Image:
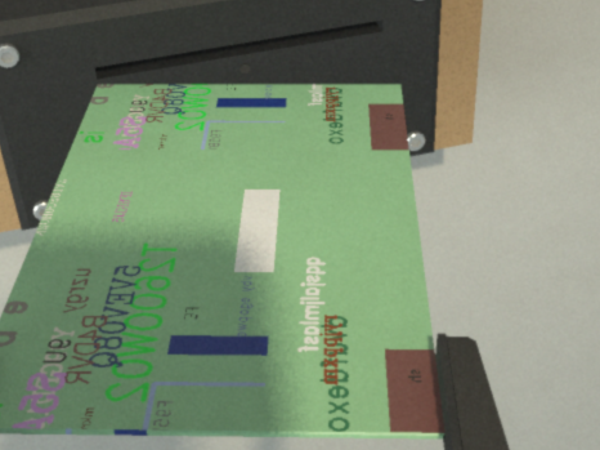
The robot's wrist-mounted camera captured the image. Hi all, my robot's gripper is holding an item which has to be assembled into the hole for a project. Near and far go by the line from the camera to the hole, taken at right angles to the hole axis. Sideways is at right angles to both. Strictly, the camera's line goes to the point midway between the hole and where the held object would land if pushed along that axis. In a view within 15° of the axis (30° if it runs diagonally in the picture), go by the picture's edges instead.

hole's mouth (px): [242, 49]
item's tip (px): [248, 86]
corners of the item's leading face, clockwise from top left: [105, 83], [392, 83], [392, 88], [106, 88]
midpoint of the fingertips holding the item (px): [208, 349]
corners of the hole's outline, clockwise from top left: [94, 67], [382, 19], [382, 31], [96, 79]
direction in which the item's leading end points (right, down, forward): [0.03, -0.56, 0.82]
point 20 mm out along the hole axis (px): [267, 101]
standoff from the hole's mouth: 0.0138 m
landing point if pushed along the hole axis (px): [232, 50]
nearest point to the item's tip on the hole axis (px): [259, 84]
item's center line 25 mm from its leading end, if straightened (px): [283, 161]
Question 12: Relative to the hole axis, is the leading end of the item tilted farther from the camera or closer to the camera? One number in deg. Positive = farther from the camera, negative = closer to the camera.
+9
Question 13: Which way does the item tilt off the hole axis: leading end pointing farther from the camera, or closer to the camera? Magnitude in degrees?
9 degrees farther
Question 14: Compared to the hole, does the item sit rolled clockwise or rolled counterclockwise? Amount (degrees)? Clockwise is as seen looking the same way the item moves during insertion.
2 degrees clockwise
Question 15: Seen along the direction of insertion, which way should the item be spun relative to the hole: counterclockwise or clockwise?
It should be spun counterclockwise.
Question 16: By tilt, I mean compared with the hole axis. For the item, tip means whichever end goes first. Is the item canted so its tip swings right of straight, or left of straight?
Right
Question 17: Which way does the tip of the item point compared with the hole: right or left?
Right
